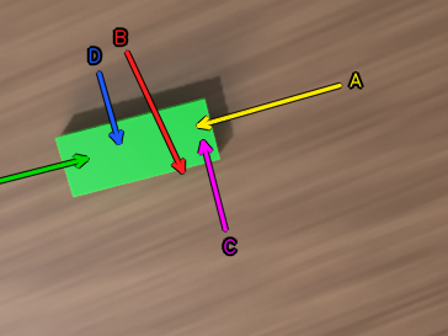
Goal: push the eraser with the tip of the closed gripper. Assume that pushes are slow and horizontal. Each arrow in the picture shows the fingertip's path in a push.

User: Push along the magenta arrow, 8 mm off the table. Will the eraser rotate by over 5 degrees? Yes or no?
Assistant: Yes
